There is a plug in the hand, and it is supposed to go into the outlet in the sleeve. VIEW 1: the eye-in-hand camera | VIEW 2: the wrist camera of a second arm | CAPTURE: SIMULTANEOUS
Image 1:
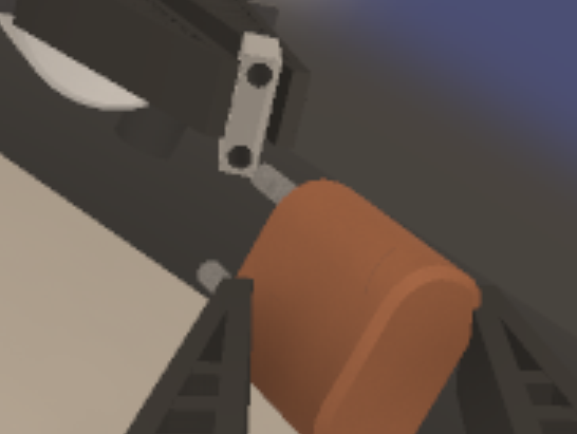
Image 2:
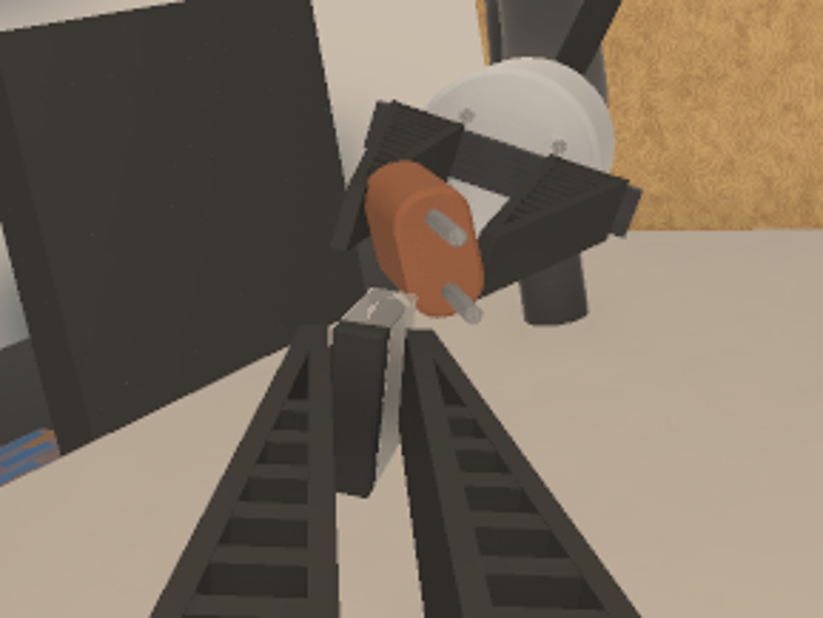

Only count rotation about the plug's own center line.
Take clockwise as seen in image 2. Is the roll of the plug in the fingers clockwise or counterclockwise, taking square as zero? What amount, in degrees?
Counterclockwise, 32°
